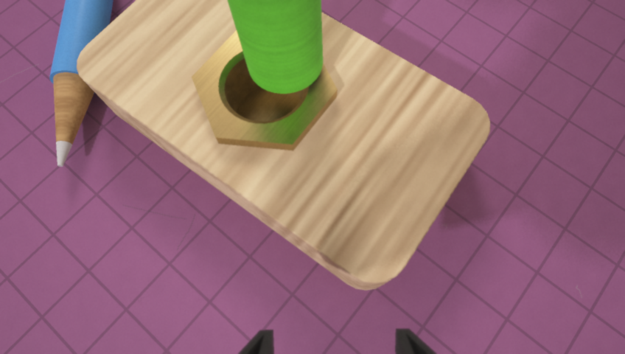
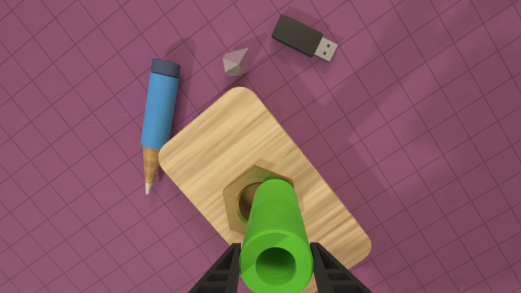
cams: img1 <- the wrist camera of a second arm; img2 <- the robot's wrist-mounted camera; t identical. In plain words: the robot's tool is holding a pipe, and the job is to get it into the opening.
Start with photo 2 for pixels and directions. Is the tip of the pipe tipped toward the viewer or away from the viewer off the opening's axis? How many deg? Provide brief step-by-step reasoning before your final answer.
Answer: If it were straight, the pipe would be seen about 21° from end-on
It's seen about 19° from end-on
Its back end leans 21 - 19 = 2° toward the viewer, so its tip points away from the viewer
Answer: 2° away
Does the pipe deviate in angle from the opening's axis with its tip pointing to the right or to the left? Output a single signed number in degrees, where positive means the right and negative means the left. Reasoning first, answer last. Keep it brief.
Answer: Tip at (275, 199)
50 mm back along its center line: (275, 237)
If it were straight, that would be at (277, 242)
The difference has a component of 2.3 px to the left
At about 2.3 px/mm, that's 2.3 / 2.3 = 1.0 mm
Its back end leans asin(1.0 / 50) = 1° that way, so its tip points to the right
Answer: 1
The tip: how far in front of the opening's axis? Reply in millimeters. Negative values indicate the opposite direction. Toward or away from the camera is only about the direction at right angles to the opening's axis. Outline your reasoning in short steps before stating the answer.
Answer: Photo 2: tip at (275, 199), opening at (260, 206)
Photo 1: tip at (285, 61), opening at (263, 83)
Let g be the gap along the axis, d the offset away from photo 2's camera, and s the offset to the right in photo 2
s ≈ 9.3 mm
In photo 2 it looks -4.6 mm out along the axis: 0.39 g + 0.92 d - 0.06 s = -4.6
In photo 1 it looks 5.7 mm out along the axis: 0.56 g - 0.83 d + 0.01 s = 5.7
Solving: g = 2.1 mm, d = -5.3 mm
Answer: 5.3
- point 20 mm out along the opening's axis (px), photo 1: (255, 46)
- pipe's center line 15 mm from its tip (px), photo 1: (280, 31)
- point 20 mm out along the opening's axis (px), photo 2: (259, 220)
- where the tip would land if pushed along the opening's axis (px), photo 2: (275, 198)
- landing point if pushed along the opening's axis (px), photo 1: (285, 65)
